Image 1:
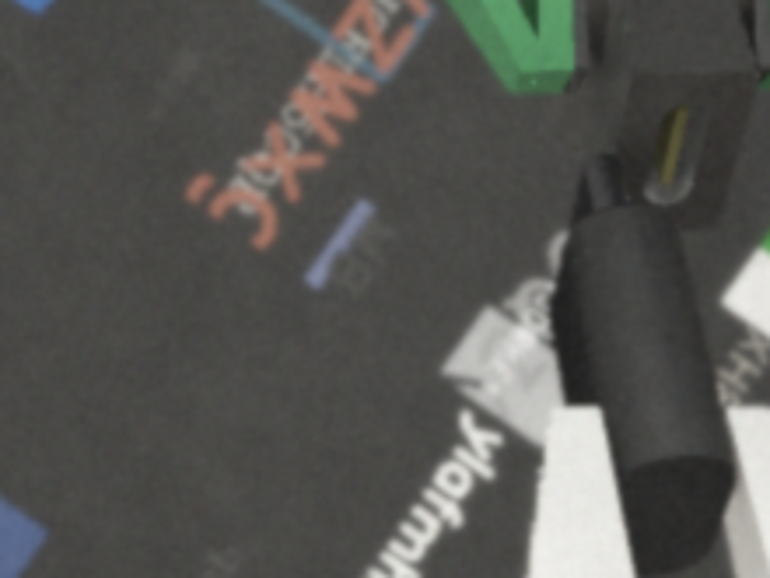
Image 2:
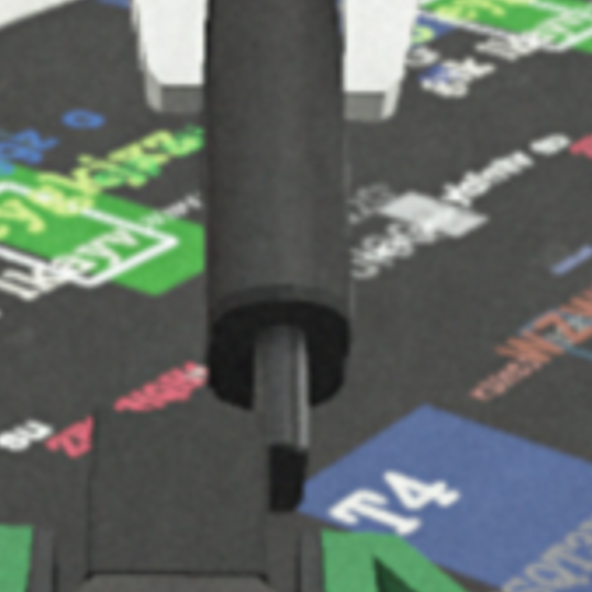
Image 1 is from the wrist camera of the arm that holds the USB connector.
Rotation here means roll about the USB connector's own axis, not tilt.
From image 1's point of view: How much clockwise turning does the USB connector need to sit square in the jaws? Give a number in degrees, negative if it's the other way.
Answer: 0
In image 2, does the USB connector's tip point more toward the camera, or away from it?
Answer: toward
